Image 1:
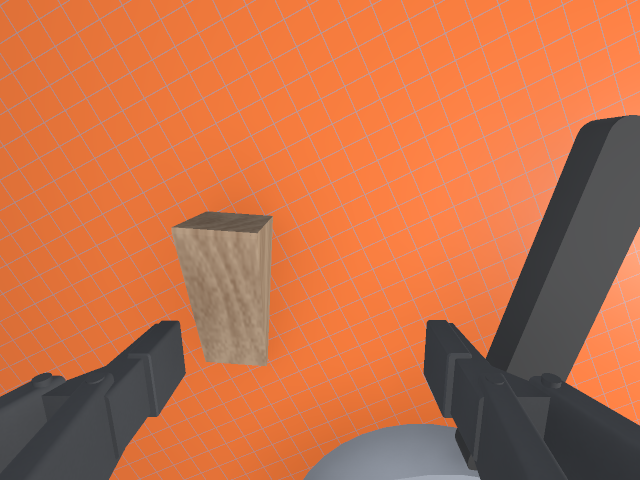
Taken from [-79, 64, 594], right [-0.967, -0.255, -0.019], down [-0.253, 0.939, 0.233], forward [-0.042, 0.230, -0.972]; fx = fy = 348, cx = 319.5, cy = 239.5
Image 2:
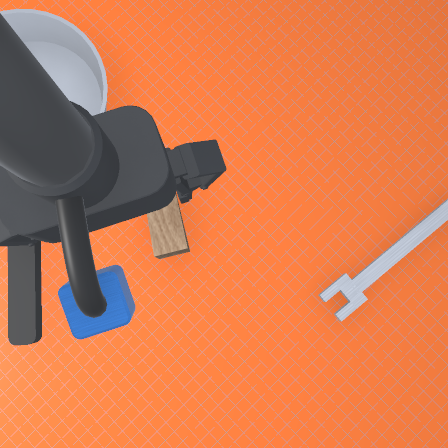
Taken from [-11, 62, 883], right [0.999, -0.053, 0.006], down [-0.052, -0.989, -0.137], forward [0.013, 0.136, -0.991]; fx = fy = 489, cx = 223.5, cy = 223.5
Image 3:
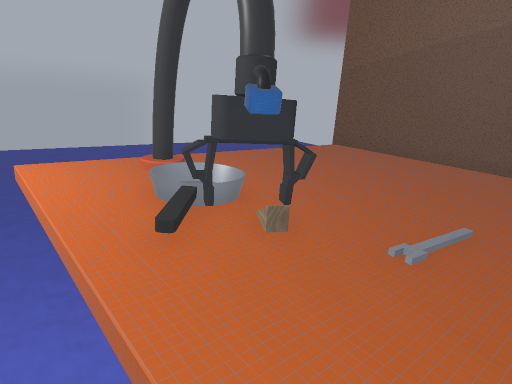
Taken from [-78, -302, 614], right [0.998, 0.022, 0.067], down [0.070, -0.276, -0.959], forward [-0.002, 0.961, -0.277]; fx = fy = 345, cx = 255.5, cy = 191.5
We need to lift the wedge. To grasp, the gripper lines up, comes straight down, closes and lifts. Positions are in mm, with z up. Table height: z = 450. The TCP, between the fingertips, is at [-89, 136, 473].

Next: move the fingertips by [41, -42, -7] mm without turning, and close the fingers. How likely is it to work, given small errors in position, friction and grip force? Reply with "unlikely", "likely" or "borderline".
likely

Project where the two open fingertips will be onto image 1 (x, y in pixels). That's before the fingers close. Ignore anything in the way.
[101, 216] and [350, 213]

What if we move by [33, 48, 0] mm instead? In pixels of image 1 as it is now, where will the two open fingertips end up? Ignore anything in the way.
[88, 428] and [312, 429]

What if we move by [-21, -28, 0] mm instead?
[249, 295] and [502, 294]

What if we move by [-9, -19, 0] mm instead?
[213, 309] and [463, 308]
